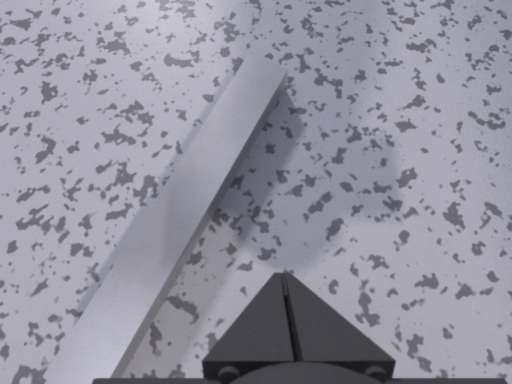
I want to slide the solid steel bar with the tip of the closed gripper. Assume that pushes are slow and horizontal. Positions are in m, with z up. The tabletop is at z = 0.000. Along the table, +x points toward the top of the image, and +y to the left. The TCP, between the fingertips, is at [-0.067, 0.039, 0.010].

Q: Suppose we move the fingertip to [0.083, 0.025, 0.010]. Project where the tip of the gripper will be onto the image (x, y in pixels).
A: [299, 14]

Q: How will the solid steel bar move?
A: It slides along with almost no turn.
